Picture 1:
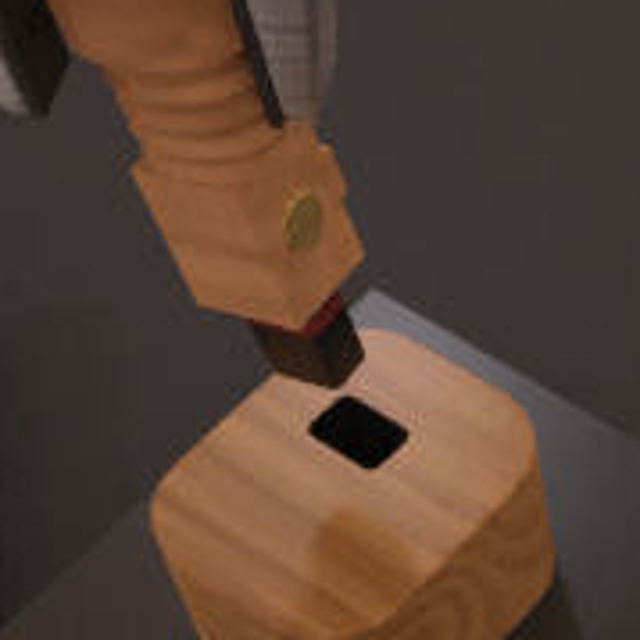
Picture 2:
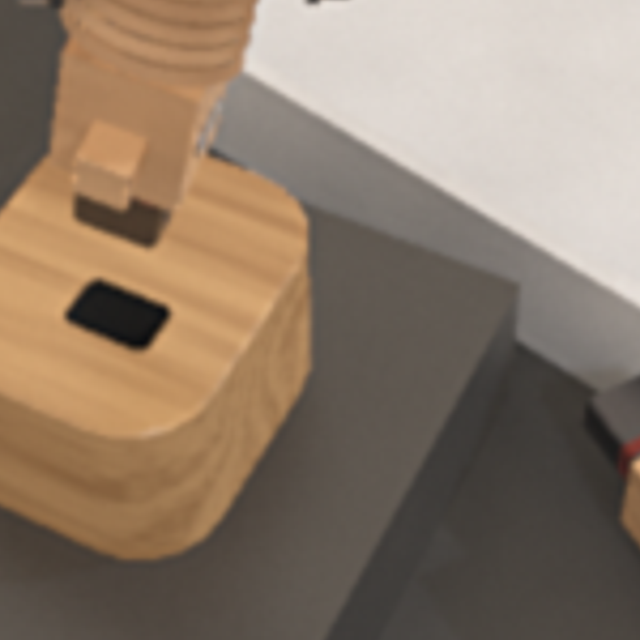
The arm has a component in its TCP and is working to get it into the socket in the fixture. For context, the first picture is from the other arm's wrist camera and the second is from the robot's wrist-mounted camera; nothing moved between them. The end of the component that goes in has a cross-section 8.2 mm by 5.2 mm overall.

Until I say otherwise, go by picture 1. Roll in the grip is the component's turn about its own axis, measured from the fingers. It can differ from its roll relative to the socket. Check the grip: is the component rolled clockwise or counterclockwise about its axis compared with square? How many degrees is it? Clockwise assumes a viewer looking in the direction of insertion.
21° clockwise

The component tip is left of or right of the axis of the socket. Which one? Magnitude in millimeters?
1.7 mm left

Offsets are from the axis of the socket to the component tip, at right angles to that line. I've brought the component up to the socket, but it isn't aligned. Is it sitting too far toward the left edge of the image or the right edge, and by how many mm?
The left edge, 1.7 mm

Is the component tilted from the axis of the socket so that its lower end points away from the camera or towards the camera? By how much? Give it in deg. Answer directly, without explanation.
9° towards

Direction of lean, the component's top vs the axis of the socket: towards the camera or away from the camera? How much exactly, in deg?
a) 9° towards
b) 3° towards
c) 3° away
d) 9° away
d

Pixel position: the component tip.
(319, 364)

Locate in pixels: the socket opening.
(358, 432)

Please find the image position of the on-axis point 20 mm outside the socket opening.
(317, 287)

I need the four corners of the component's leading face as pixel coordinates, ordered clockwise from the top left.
(301, 337), (368, 355), (337, 391), (271, 373)

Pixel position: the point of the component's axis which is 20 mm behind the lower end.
(238, 186)

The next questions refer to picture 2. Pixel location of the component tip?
(122, 215)

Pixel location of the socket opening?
(118, 314)

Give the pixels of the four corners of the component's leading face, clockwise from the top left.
(92, 179), (172, 210), (152, 251), (70, 220)

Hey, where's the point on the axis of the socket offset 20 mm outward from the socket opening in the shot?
(102, 164)

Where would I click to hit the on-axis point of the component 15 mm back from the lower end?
(140, 108)

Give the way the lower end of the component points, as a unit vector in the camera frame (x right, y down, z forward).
[-0.12, 0.65, 0.75]

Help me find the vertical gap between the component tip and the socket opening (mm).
11.7

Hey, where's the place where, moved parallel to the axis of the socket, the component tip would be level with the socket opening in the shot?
(130, 299)

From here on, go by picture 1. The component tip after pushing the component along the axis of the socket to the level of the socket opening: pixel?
(343, 445)

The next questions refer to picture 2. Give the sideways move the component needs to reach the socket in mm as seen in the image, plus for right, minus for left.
-1.3 mm

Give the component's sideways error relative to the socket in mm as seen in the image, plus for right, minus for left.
+1.3 mm

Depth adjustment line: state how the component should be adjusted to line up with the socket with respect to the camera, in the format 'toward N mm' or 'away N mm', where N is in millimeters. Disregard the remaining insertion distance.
toward 1.6 mm

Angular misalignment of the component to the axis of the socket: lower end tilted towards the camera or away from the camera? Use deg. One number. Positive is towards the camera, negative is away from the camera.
-6

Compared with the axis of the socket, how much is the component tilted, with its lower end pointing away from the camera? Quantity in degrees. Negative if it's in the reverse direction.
6
